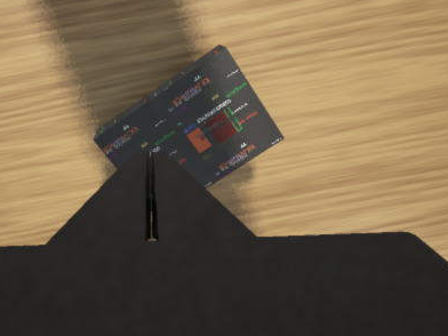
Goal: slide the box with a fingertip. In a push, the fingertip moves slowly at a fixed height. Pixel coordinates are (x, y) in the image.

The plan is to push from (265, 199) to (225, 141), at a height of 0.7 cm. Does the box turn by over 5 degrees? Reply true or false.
true
